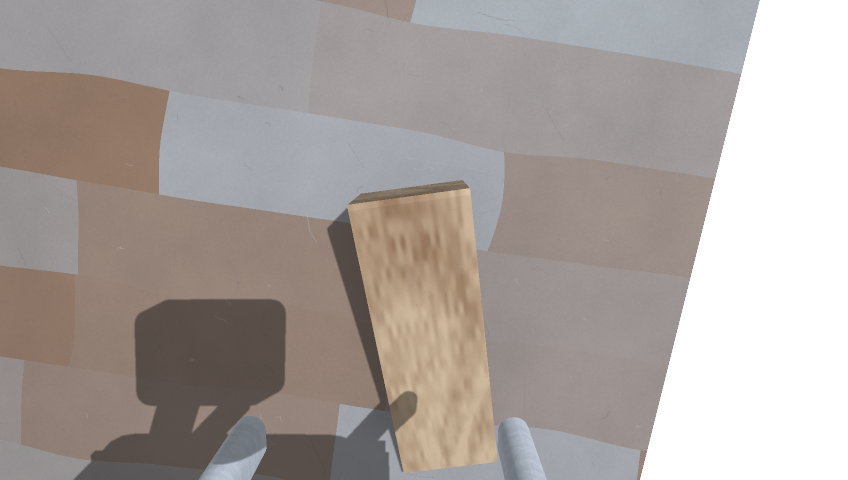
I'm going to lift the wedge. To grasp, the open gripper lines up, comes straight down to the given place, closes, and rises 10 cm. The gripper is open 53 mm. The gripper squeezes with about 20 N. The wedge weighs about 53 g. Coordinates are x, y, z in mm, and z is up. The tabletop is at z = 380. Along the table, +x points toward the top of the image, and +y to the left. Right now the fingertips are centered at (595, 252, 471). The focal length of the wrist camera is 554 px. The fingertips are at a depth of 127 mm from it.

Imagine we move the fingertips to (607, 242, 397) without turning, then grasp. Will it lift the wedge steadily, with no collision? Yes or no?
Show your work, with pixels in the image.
Open fingertips: (352, 297) and (501, 297)
Their height above the table: 17 mm
Way in: clear.
The fingers overlap it by 11 mm from their tips.
Width at the pads: 38 mm
Once gripped, the pads press on it about 10° from head-on.
Weight: about 53 g
Center of mass: (426, 300), 3 mm horizontally from the middle of where it's gripped
The pads can hold that.
Answer: Yes
